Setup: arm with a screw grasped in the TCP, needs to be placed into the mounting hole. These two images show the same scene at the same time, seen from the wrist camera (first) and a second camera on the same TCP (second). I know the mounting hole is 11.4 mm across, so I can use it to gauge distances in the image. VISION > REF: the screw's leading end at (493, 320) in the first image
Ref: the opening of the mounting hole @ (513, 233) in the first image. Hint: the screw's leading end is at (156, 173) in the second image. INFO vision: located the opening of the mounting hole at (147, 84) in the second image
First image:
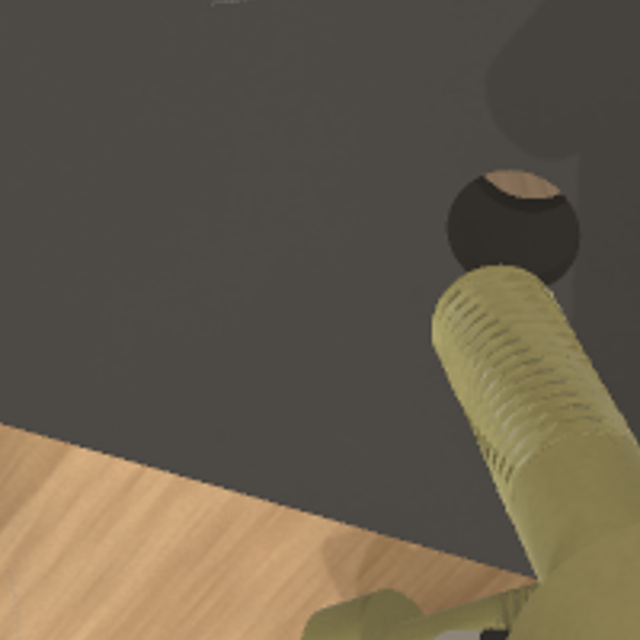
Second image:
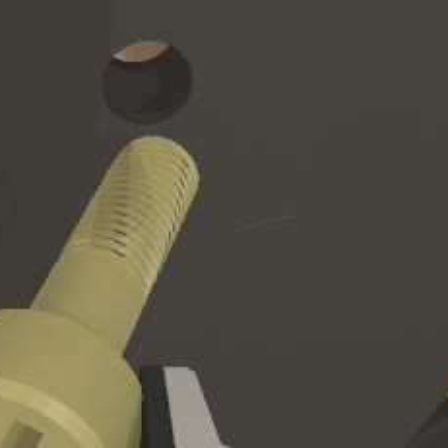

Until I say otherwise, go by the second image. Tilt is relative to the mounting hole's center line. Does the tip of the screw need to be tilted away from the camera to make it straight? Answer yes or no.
no

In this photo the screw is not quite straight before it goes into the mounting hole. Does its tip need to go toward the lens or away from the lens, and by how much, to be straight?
Toward the lens, 4°
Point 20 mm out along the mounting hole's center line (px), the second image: (161, 164)
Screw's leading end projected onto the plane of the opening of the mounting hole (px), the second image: (144, 98)
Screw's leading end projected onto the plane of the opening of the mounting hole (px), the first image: (514, 211)

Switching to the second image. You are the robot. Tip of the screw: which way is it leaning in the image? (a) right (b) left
a
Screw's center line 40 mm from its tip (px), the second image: (44, 392)
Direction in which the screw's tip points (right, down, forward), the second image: [0.33, -0.61, 0.72]
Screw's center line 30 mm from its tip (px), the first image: (607, 545)

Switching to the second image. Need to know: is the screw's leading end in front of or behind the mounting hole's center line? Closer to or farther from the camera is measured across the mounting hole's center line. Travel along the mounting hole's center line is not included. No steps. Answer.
Behind
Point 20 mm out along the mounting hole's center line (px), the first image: (491, 354)

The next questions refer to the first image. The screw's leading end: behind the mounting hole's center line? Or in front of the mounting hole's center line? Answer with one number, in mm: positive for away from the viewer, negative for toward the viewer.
-2

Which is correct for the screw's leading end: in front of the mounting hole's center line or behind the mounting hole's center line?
In front
